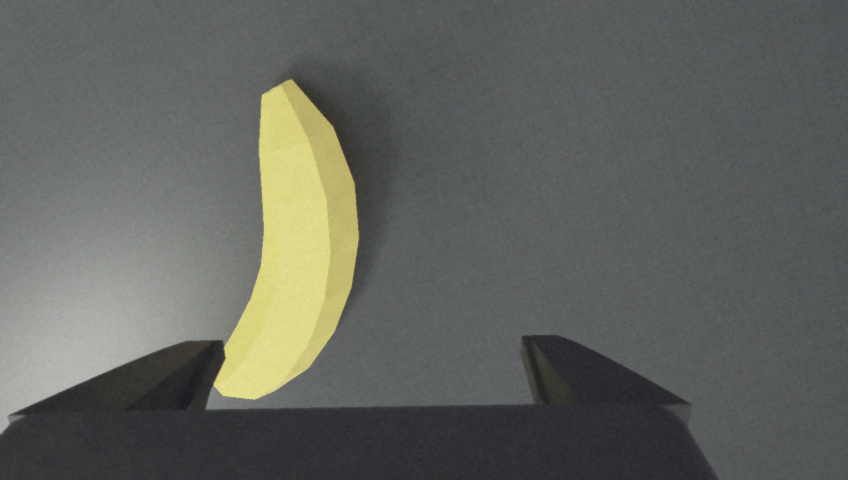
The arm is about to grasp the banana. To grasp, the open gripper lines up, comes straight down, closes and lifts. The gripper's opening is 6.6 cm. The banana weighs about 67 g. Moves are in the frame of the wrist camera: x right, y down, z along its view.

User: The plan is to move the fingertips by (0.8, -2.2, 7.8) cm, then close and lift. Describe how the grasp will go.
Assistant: A finger hits the banana on the way in.

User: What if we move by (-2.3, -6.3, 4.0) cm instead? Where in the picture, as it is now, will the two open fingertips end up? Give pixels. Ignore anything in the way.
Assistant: (188, 102) and (419, 100)

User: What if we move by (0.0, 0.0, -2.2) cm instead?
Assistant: (187, 369) and (538, 363)

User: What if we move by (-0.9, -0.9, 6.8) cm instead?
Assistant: (263, 285) and (463, 282)

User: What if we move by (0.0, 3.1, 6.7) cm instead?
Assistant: (289, 408) and (489, 405)

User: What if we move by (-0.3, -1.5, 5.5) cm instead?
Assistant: (270, 269) and (482, 266)

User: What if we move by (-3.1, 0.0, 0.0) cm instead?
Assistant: (86, 348) and (383, 344)

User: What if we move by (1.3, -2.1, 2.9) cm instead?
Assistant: (306, 251) and (550, 248)
